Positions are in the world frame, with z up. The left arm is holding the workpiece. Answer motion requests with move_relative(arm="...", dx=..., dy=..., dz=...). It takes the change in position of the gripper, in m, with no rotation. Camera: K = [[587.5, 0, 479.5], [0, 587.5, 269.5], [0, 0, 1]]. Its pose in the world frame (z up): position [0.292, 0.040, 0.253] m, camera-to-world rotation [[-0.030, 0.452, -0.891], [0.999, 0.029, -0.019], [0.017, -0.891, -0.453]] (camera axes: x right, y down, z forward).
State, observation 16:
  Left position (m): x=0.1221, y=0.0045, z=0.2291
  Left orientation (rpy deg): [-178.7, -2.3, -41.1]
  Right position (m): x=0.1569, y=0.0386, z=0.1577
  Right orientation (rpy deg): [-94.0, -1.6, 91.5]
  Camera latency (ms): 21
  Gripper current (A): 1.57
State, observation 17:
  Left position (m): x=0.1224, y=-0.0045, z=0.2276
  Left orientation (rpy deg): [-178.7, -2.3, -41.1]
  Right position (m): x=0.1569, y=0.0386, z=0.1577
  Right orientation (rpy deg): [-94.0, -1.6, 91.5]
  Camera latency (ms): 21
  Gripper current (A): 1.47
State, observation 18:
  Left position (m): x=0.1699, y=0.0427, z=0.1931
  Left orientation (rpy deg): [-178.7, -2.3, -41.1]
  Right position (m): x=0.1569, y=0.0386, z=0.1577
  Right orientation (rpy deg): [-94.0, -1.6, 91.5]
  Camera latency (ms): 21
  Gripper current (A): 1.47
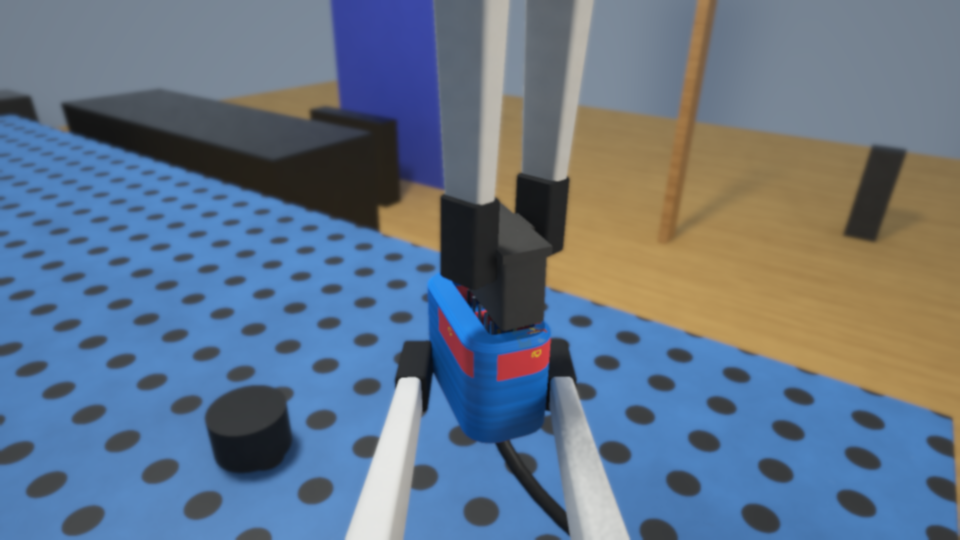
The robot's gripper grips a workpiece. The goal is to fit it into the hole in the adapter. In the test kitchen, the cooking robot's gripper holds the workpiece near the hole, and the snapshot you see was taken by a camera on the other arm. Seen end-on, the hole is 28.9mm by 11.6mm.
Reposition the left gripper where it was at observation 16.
move_relative(arm="left", dx=-0.0478, dy=-0.0382, dz=0.0360)

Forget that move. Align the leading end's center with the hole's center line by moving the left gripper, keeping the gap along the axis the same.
move_relative(arm="left", dx=-0.0015, dy=-0.0019, dz=0.0000)

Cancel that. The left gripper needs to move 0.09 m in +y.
move_relative(arm="left", dx=0.0000, dy=0.0900, dz=0.0000)

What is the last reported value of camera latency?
21 ms
